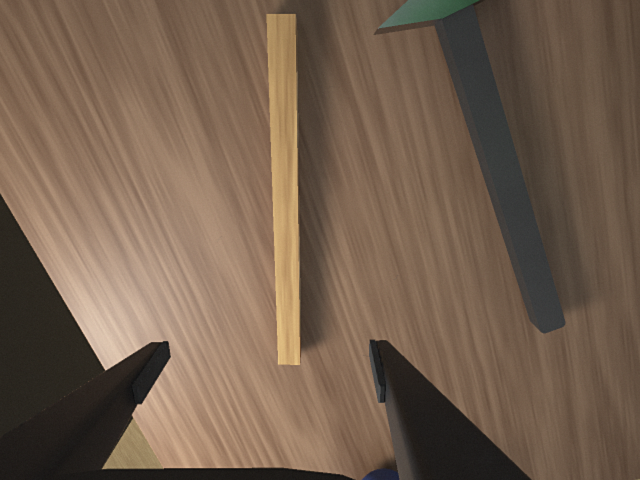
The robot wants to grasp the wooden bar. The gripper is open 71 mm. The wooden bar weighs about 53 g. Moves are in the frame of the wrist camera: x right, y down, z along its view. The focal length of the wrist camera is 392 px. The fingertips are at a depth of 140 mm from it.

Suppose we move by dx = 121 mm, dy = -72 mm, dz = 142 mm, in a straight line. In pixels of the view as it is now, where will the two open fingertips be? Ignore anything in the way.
[413, 194] and [512, 193]

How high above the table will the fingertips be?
24 mm

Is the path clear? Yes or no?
Yes

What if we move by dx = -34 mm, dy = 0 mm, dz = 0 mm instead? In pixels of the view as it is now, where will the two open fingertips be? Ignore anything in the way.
[75, 348] and [274, 347]

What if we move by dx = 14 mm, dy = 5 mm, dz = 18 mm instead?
[220, 348] and [397, 346]
